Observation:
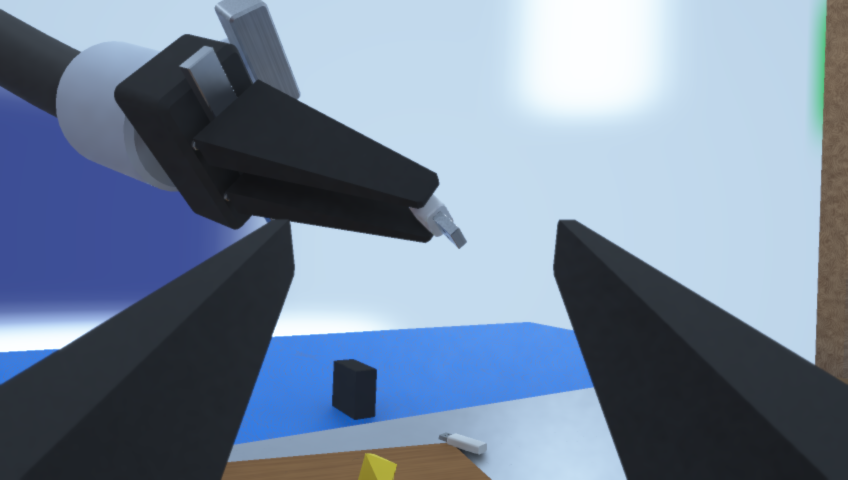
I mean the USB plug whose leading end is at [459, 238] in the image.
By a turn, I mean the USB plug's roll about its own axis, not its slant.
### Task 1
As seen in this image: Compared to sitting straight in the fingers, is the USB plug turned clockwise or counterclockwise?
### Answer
counterclockwise
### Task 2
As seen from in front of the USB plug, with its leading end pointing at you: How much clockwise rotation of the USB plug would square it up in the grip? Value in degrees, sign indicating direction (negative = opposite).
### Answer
15
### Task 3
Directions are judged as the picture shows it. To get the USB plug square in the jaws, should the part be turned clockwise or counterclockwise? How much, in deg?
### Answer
clockwise, 15°
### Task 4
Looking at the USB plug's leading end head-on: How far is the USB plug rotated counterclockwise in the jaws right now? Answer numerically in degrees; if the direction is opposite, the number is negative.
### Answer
15
